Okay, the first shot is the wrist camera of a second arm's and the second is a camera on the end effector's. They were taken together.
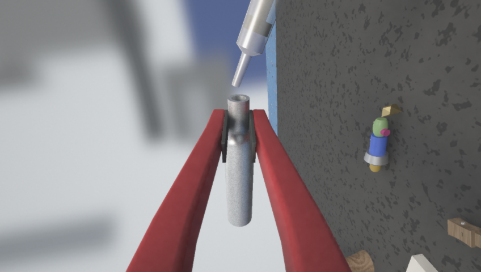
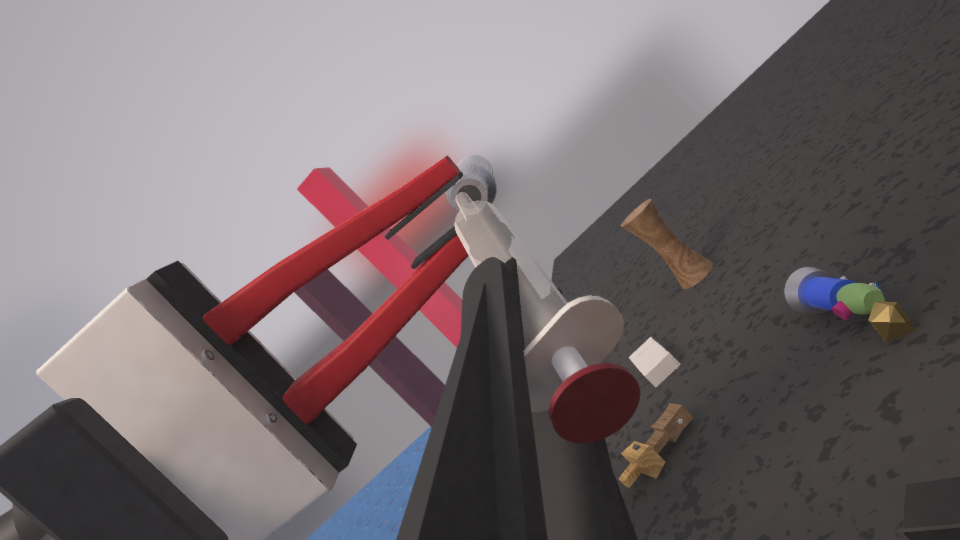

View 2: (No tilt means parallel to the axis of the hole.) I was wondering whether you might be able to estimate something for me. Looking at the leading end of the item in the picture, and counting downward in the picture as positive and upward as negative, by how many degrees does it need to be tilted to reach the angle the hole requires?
+14°

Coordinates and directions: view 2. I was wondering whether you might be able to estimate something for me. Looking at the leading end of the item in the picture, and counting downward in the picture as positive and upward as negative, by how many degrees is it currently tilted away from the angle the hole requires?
-14°

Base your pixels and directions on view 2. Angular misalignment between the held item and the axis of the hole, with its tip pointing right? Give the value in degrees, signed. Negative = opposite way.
-15
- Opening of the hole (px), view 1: (238, 98)
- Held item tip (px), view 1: (235, 85)
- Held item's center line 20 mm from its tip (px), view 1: (248, 49)
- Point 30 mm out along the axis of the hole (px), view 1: (238, 42)
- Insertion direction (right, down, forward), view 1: [0.00, 0.86, 0.52]
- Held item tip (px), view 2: (461, 198)
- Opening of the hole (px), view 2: (469, 196)
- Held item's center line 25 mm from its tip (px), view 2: (481, 228)
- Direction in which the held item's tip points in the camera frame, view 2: [-0.26, -0.46, 0.85]
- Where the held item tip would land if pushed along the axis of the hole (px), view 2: (462, 195)
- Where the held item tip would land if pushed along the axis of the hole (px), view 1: (235, 99)

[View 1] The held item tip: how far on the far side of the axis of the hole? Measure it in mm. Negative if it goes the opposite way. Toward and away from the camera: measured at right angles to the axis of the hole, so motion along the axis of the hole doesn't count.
-1.5

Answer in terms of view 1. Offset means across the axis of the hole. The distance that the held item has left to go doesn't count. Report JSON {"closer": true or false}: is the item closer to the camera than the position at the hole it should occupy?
{"closer": true}
